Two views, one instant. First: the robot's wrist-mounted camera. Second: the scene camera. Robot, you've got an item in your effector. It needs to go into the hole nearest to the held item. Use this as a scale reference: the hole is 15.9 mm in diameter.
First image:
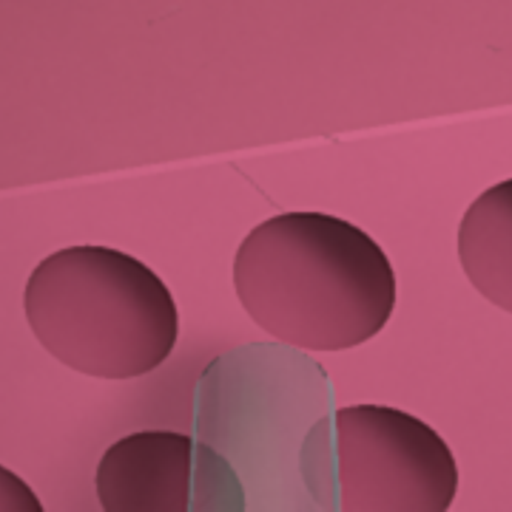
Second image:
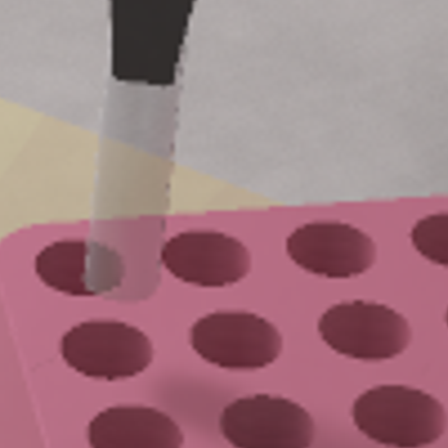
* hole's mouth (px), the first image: (313, 282)
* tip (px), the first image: (264, 392)
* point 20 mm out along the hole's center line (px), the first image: (273, 416)
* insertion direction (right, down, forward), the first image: [0.20, -0.36, 0.91]
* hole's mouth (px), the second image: (106, 349)
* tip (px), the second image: (120, 286)
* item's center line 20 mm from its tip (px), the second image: (132, 179)
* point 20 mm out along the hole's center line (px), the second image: (115, 257)
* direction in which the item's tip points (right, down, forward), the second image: [-0.05, 0.91, 0.42]
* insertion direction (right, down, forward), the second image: [-0.01, 0.81, 0.59]
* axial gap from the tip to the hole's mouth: 1.54 cm
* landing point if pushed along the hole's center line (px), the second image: (113, 356)
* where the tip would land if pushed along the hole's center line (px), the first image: (296, 292)
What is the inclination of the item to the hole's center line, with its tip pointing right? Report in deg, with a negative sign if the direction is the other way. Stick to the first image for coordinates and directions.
-11
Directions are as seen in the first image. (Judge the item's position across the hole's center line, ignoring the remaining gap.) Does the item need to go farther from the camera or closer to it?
Closer to the camera, by 1.8 mm.
